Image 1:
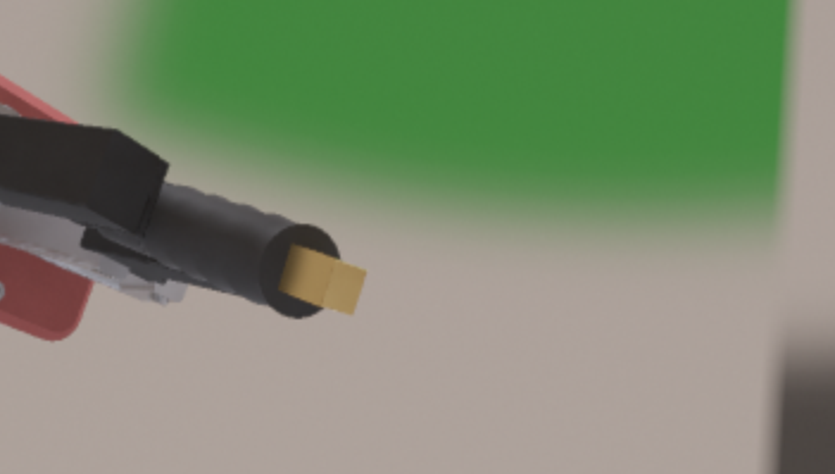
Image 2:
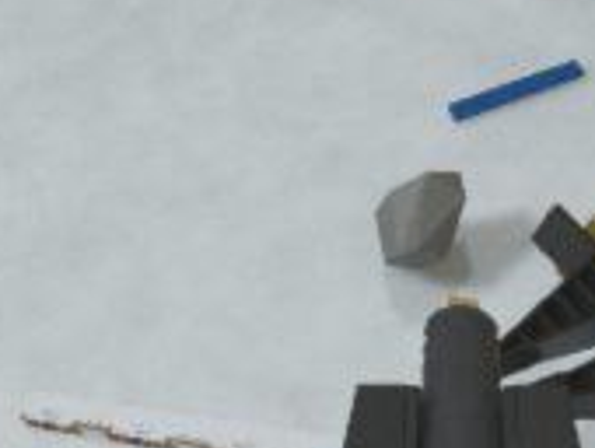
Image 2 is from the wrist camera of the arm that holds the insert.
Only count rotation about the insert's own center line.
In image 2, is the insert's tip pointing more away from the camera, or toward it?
Away
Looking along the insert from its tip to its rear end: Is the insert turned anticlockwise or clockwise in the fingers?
Anticlockwise
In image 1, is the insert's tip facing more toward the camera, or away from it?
Toward
